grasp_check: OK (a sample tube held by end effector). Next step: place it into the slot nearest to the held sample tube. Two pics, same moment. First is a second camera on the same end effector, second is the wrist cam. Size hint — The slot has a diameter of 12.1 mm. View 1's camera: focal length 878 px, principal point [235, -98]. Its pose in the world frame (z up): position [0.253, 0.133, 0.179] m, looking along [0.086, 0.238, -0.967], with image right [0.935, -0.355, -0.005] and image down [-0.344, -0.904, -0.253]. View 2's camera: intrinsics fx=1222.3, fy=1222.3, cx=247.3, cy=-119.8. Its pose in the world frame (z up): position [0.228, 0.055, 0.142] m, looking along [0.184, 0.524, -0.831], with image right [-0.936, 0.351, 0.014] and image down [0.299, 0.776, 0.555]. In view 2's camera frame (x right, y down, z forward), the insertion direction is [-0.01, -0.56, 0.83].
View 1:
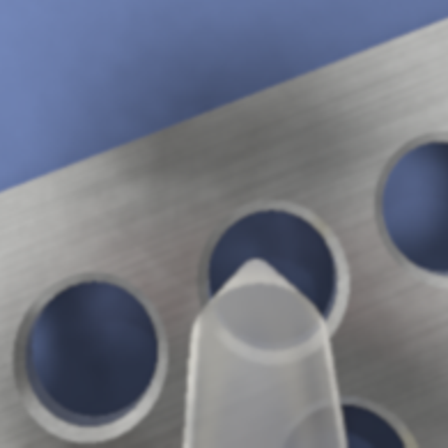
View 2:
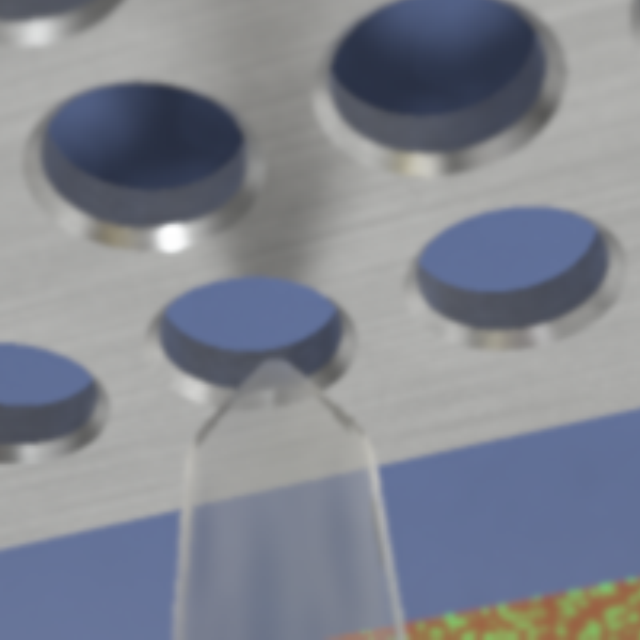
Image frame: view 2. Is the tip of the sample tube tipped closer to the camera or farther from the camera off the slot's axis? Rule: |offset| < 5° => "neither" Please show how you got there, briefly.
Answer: If it were straight, the sample tube would be seen about 56° from end-on
It's seen about 32° from end-on
Its tail end leans 56 - 32 = 24° closer to the camera, so its tip points farther from the camera
So: farther
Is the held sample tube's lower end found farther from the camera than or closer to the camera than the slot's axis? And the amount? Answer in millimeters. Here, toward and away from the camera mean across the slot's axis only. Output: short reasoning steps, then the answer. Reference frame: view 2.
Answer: Tip at [275, 378], slot at [251, 346]
Gap along the axis ≈ 1.8 mm
Pushed straight in, it lands at [274, 354]
Its miss has a component of 8.3 px farther from the camera
Scale that way ≈ 9.55 px/mm
Offset = 8.3 / 9.55 = 0.9 mm
So: farther, 0.9 mm
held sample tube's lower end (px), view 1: [256, 273]
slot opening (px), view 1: [272, 280]
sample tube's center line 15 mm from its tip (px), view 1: [262, 394]
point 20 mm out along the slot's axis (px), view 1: [283, 327]
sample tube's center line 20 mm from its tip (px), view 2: [287, 617]
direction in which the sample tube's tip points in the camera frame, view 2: [-0.01, -0.17, 0.99]
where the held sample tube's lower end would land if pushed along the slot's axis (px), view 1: [255, 270]
